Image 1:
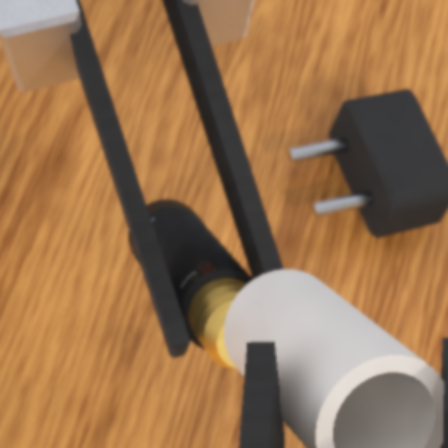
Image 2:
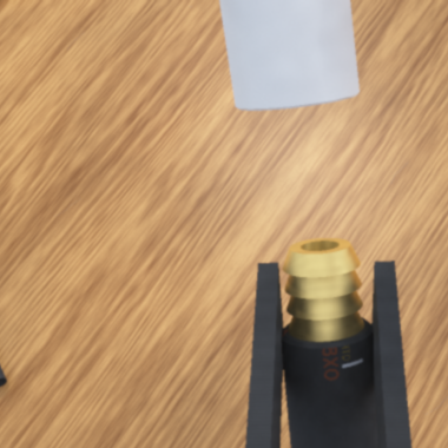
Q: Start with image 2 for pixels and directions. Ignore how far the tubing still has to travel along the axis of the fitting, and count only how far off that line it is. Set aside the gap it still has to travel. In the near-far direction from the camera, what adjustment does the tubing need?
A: Move it farther from the camera.
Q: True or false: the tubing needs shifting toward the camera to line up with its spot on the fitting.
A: False
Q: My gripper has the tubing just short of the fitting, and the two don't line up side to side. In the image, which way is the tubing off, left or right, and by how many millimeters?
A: Left, 1.6 mm
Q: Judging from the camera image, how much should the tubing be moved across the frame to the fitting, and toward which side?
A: 1.6 mm toward the right
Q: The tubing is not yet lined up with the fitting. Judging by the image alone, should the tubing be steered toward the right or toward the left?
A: Toward the right
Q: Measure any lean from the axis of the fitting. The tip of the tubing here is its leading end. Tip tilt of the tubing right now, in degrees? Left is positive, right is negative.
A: -3°
